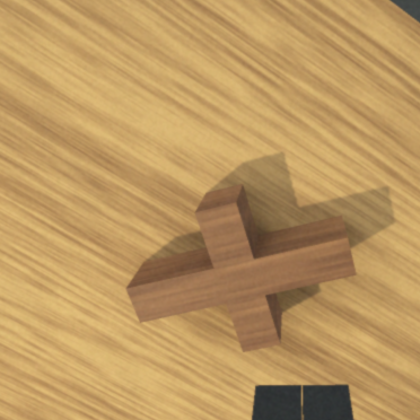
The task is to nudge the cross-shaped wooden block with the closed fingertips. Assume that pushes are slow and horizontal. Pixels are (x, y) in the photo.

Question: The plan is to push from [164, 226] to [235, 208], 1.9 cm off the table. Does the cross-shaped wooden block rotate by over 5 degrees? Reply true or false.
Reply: true
